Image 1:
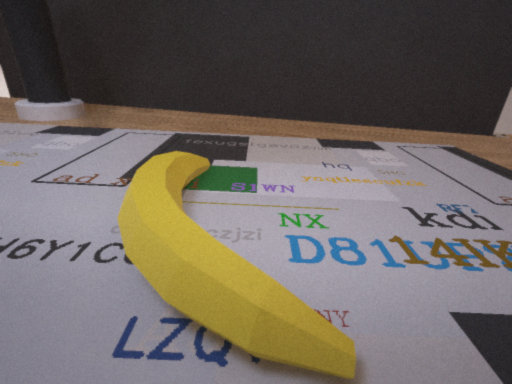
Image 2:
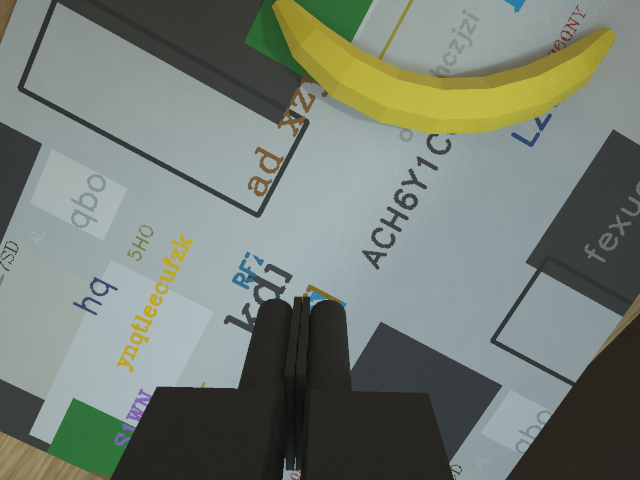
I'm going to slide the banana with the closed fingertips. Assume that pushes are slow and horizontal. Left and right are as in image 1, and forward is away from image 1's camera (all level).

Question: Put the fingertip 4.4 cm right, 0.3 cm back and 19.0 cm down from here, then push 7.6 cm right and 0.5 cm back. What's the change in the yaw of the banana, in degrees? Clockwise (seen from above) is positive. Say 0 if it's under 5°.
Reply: 29

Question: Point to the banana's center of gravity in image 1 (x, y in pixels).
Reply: (176, 211)
